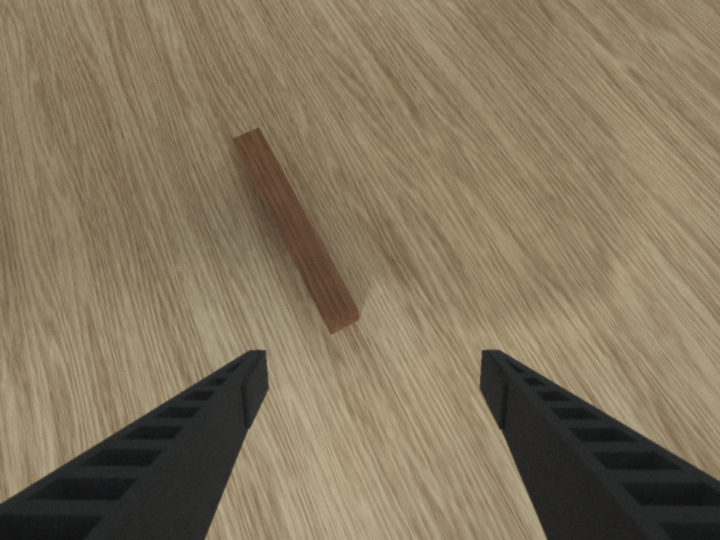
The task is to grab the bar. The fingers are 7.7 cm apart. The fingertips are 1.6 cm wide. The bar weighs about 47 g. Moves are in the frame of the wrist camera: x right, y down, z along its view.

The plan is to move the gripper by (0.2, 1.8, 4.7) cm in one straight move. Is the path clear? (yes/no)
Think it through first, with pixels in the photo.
Path of the gripper's tip: (373, 369) to (373, 382)
Height above the table: 9.4 cm to 4.4 cm
Nothing is in the way.
Answer: yes
